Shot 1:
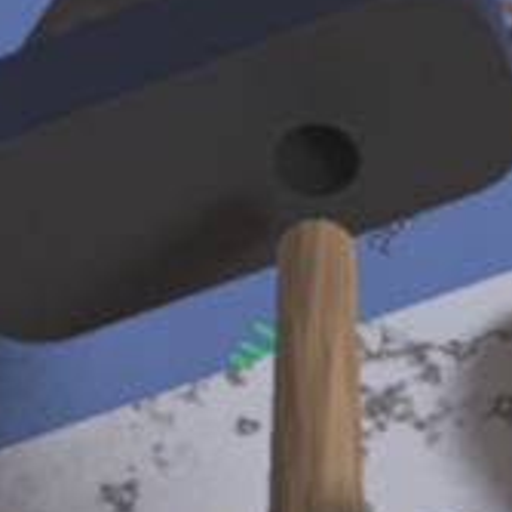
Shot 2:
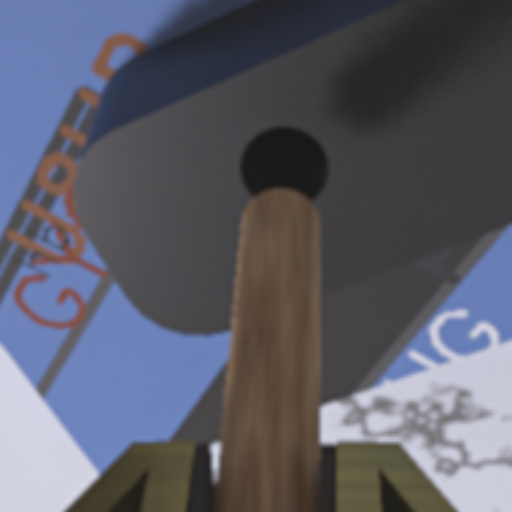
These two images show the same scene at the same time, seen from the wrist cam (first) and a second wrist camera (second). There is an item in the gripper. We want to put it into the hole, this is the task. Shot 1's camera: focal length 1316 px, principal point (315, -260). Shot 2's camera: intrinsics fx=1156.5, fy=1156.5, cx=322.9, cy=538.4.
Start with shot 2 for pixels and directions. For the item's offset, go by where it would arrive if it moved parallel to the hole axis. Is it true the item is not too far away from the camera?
Yes
